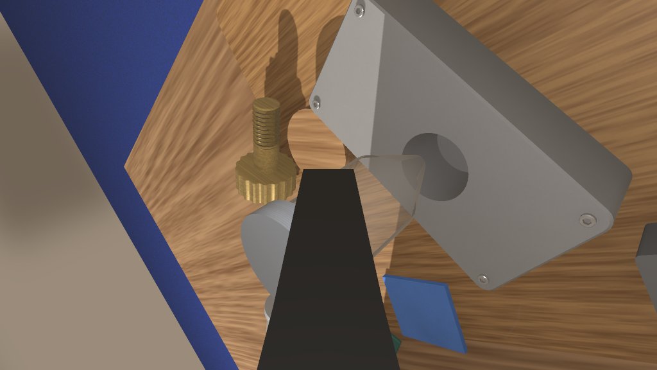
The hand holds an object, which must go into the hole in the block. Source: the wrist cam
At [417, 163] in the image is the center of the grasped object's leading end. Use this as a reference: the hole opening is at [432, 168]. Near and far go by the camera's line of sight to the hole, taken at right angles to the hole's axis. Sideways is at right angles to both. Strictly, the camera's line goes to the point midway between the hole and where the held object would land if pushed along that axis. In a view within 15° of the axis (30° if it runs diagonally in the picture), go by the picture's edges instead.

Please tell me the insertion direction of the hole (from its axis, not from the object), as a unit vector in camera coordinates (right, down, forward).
[0.67, -0.40, 0.63]
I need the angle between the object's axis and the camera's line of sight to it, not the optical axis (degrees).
39
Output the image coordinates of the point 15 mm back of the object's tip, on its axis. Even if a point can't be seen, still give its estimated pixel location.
[393, 182]
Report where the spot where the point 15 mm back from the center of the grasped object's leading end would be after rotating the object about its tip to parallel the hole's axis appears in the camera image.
[392, 180]
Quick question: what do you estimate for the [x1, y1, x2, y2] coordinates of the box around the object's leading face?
[409, 154, 425, 171]
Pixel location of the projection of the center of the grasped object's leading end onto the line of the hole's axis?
[420, 176]
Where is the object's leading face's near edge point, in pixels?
[423, 158]
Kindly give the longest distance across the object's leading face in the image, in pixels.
19
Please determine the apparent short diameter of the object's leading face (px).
15
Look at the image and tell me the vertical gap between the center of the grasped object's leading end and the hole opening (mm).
8
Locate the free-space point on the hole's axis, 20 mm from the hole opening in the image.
[402, 190]
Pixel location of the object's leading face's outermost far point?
[411, 167]
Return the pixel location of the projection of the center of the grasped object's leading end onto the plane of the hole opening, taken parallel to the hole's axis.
[429, 154]
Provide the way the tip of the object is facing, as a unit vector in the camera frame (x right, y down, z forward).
[0.66, -0.44, 0.61]
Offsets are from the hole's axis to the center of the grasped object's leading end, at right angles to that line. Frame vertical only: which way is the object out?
Toward the top
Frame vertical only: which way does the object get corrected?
Toward the bottom
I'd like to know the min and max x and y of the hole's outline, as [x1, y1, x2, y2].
[401, 133, 468, 201]
